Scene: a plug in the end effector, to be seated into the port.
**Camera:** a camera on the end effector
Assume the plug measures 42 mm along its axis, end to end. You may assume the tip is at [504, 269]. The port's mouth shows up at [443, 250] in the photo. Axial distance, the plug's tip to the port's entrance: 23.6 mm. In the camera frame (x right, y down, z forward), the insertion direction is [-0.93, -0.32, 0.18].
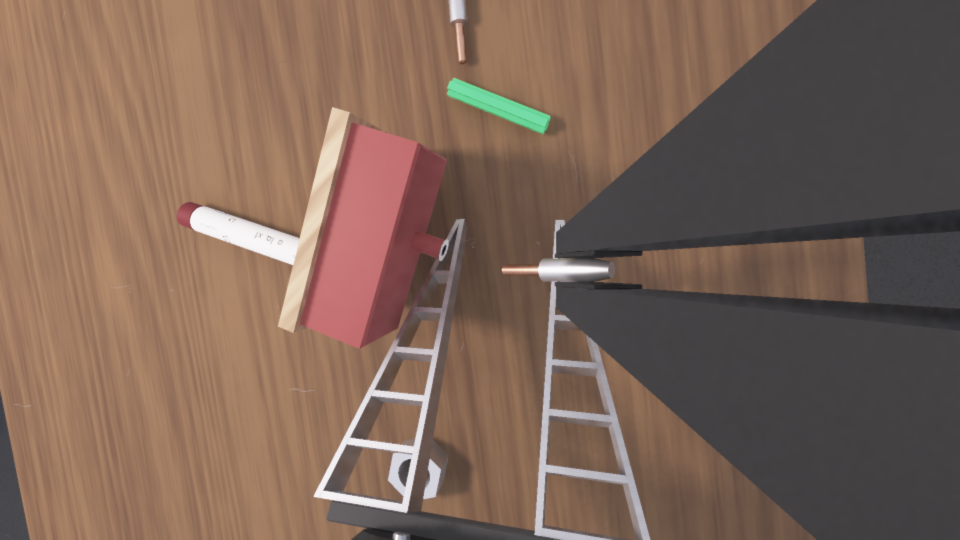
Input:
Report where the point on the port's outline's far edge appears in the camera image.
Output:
[445, 250]
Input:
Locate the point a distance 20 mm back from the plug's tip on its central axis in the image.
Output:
[549, 269]
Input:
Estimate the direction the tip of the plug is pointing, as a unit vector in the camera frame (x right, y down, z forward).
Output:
[-0.76, 0.00, 0.65]
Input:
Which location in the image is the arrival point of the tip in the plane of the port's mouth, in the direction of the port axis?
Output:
[447, 250]
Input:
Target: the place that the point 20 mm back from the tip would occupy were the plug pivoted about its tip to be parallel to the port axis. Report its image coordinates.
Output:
[554, 287]
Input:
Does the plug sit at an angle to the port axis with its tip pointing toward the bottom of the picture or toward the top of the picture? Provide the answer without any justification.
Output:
down
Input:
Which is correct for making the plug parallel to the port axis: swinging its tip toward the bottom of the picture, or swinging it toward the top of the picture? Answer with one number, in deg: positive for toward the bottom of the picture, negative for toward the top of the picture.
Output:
-15
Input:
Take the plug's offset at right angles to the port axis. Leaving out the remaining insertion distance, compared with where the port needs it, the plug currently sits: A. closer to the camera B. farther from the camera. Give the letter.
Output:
B
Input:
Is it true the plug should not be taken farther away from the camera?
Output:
Yes
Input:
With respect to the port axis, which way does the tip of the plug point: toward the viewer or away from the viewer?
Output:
away
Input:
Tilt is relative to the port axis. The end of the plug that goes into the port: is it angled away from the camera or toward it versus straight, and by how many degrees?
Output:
Away from the camera, 32°
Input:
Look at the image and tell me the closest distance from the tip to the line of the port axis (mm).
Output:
5
